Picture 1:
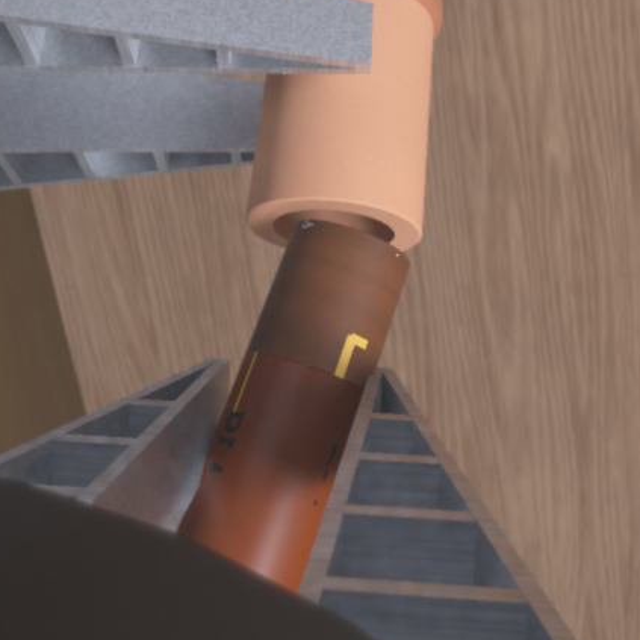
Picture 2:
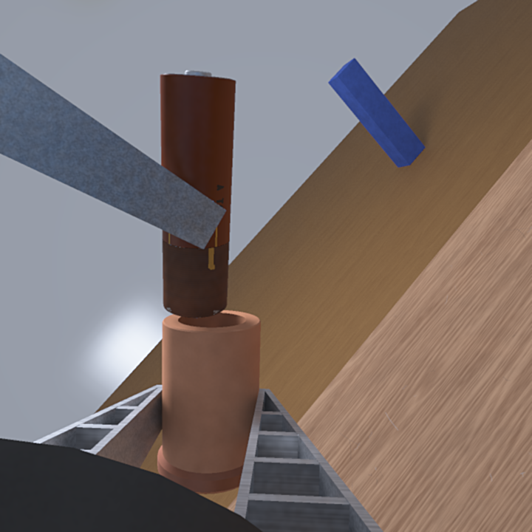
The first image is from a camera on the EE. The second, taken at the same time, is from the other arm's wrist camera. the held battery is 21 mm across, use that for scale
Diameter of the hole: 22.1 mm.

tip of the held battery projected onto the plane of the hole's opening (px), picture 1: (354,221)
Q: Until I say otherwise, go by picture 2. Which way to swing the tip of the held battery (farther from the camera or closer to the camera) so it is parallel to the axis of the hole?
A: closer
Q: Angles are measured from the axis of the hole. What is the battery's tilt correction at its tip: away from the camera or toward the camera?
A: The tip needs 14° toward the camera.
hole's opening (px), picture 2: (212,319)
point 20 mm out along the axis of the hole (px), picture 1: (322,342)
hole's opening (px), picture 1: (333,231)
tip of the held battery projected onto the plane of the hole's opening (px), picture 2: (195,316)
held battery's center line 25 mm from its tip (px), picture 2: (196,232)
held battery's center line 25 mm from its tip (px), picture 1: (302,386)
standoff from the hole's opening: 4 mm
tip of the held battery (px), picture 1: (352,244)
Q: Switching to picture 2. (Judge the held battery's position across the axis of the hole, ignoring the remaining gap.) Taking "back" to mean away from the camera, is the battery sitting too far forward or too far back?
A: too far back
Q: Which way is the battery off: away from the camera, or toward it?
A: away
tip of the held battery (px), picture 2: (195,304)
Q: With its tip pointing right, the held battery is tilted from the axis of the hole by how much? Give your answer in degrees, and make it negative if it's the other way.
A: 0
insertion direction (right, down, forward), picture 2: [-0.02, 0.99, 0.10]
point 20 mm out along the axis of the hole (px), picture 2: (213,258)
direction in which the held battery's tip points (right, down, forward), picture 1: [0.30, -0.87, 0.38]
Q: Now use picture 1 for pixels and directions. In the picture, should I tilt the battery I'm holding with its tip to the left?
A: Yes
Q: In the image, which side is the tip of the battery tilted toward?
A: Right
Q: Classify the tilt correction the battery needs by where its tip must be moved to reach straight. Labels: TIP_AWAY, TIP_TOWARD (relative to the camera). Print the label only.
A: TIP_AWAY
